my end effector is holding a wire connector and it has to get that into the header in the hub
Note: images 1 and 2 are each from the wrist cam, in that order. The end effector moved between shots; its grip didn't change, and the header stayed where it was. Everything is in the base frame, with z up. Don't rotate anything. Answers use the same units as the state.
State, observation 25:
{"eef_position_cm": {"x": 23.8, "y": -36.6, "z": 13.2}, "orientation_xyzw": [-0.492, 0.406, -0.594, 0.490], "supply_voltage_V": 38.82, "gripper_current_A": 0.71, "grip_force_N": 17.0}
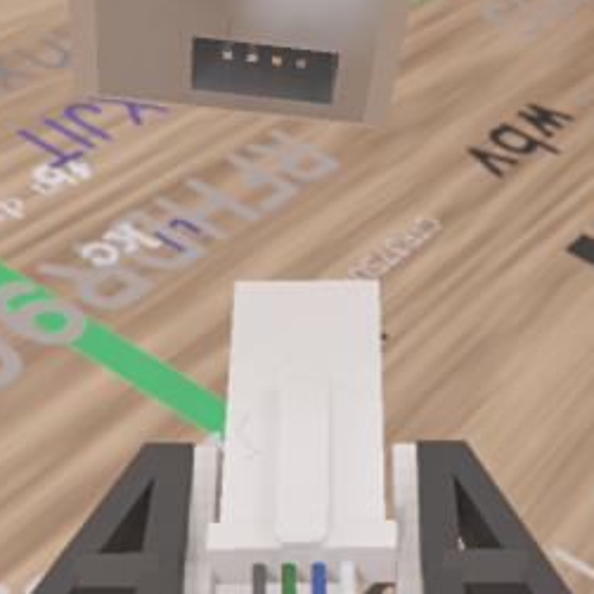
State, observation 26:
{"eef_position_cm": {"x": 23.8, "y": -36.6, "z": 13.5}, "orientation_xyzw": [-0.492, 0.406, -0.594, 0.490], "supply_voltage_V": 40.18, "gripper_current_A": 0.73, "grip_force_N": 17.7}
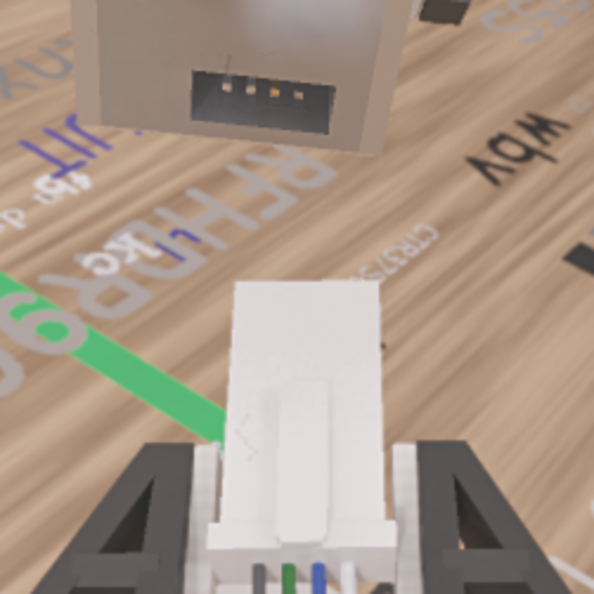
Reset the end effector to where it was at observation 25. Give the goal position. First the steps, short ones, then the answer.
Now at {"x": 23.8, "y": -36.6, "z": 13.5}
Move by {"x": 0.0, "y": 0.0, "z": -0.3}
x: 23.8 + 0.0 = 23.8
y: -36.6 + 0.0 = -36.6
z: 13.5 - 0.3 = 13.2
Answer: {"x": 23.8, "y": -36.6, "z": 13.2}

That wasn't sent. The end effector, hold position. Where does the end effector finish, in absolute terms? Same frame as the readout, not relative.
{"x": 23.8, "y": -36.6, "z": 13.5}
